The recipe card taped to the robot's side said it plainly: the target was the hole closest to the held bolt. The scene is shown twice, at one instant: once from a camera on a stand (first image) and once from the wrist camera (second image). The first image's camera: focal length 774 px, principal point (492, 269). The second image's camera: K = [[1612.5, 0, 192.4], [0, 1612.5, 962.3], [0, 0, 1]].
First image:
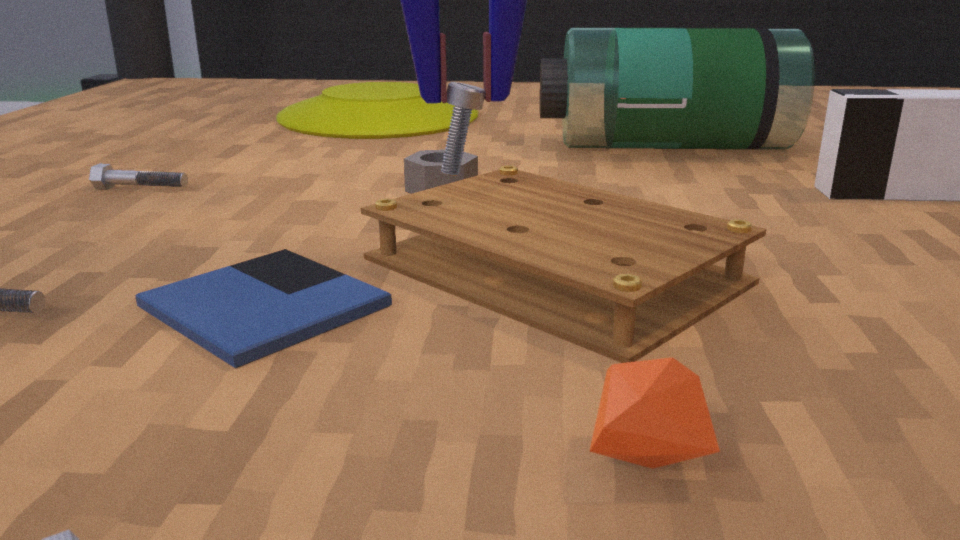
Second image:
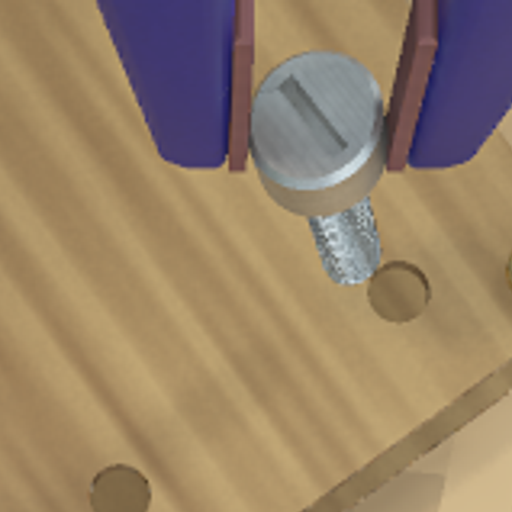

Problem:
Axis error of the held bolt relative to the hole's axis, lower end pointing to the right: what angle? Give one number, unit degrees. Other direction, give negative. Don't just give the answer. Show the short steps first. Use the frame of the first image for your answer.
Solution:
Lower end at (449, 173)
20 mm back along its center line: (462, 108)
If it were straight, that would be at (448, 107)
The difference has a component of 14.2 px to the right
At about 3.36 px/mm, that's 14.2 / 3.36 = 4.2 mm
Its rear end leans asin(4.2 / 20) = 12° that way, so its lower end points to the left
=> -12

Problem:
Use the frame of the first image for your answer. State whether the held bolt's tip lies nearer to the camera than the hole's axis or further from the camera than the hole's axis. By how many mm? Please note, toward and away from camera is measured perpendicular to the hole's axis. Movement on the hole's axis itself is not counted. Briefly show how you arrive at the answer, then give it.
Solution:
The first image: lower end at (449, 173), hole at (432, 203)
The second image: lower end at (351, 256), hole at (398, 291)
Let g be the gap along the axis, d the offset away from the first image's camera, and s the offset to the right in the first image
s ≈ 5.7 mm
In the first image it looks 9.1 mm out along the axis: 0.95 g + 0.3 d = 9.1
In the second image it looks 1.8 mm out along the axis: 0.4 g - 0.9 d - 0.16 s = 1.8
Solving: g = 9.2 mm, d = 1.1 mm
=> further, 1.1 mm

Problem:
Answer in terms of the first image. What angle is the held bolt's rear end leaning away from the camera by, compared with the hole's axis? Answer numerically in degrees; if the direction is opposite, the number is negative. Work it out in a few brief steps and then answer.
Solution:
Lower end at (449, 173)
20 mm back along its center line: (462, 108)
If it were straight, that would be at (448, 107)
The difference has a component of 0.4 px further from the camera
At about 0.63 px/mm, that's 0.4 / 0.63 = 0.6 mm
Its rear end leans asin(0.6 / 20) = 2° that way, so its lower end points nearer to the camera
=> 2

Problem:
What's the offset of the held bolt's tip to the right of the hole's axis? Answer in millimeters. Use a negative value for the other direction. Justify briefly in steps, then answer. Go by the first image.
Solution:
Lower end at (449, 173), hole at (432, 203)
Gap along the axis ≈ 9.2 mm
Pushed straight in, it lands at (450, 201)
Its miss has a component of 18.3 px to the right
Scale that way ≈ 3.22 px/mm
Offset = 18.3 / 3.22 = 5.7 mm
=> 5.7

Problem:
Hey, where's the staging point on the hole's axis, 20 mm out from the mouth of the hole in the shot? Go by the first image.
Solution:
(430, 139)

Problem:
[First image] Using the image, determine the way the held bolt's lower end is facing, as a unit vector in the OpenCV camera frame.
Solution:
[-0.21, 0.92, 0.33]

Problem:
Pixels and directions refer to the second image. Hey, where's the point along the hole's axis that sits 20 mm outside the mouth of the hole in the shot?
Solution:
(426, 200)

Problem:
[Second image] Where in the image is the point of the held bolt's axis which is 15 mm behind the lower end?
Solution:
(331, 184)

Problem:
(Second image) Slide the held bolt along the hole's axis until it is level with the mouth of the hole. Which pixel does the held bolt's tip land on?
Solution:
(342, 295)

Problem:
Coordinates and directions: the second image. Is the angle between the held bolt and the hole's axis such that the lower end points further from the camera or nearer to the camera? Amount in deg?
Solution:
further, 3°

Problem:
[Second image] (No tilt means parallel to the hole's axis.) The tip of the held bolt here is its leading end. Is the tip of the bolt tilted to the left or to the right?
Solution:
The tip is tilted to the right.

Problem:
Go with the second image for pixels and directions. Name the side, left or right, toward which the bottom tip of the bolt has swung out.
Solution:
right
